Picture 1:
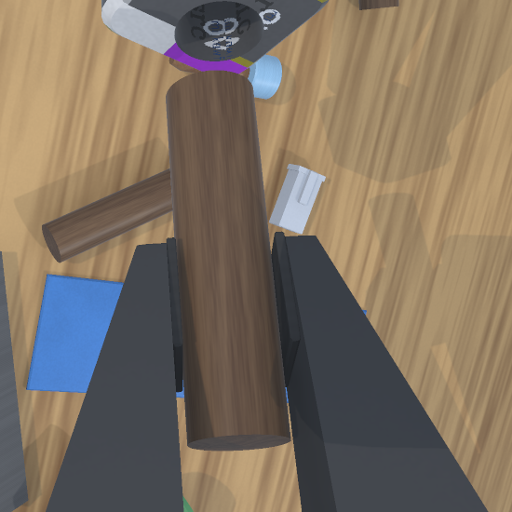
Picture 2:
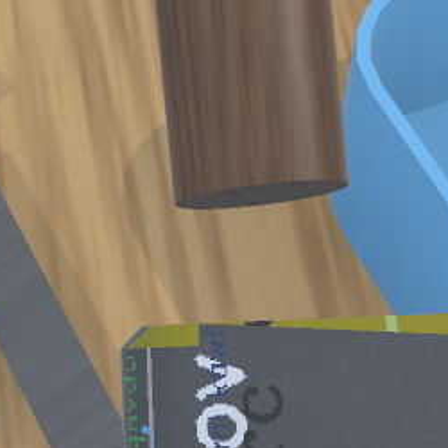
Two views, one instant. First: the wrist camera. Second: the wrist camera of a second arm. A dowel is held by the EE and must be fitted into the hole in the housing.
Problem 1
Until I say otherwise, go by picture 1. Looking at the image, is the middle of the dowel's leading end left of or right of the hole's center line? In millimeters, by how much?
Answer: left, 2.0 mm
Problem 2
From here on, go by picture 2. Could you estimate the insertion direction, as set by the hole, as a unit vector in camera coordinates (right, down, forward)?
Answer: [0.04, 0.99, 0.11]
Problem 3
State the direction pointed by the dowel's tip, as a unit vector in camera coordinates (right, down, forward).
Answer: [0.10, 0.99, 0.07]
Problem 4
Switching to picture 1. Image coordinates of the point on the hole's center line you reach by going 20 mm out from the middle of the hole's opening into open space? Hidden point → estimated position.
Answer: (224, 137)
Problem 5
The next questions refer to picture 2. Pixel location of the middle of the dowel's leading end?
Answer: (260, 195)
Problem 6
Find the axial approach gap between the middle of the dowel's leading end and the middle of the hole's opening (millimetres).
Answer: 10.2 mm
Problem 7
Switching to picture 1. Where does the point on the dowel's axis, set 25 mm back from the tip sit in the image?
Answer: (221, 240)
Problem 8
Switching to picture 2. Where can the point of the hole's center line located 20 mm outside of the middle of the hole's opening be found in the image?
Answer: (261, 62)
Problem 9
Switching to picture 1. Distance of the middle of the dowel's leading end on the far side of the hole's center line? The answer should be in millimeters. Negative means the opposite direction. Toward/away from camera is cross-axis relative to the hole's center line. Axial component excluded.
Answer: 2.6
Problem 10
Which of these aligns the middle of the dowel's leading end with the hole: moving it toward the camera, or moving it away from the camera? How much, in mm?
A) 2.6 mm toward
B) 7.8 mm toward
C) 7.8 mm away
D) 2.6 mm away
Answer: A
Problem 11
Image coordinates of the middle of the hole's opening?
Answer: (218, 32)
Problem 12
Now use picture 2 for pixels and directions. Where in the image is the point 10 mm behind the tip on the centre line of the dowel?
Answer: (248, 68)
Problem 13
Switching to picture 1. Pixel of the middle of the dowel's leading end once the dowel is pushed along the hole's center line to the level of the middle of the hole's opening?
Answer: (206, 44)
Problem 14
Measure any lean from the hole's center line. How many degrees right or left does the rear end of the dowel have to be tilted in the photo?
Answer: 2° left.
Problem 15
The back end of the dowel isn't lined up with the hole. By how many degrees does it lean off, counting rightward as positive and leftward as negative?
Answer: +2°
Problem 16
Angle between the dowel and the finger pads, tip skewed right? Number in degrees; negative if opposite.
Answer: 0
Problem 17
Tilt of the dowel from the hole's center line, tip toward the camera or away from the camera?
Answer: toward
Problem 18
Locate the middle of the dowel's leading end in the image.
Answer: (209, 95)
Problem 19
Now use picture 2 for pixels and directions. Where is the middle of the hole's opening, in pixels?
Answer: (268, 323)
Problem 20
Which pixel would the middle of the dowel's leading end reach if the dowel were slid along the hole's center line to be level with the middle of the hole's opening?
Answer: (264, 324)
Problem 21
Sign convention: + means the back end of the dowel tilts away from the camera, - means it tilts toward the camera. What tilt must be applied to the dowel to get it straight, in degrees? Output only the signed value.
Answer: -2
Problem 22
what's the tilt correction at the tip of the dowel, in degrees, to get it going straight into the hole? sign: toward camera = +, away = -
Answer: -2°
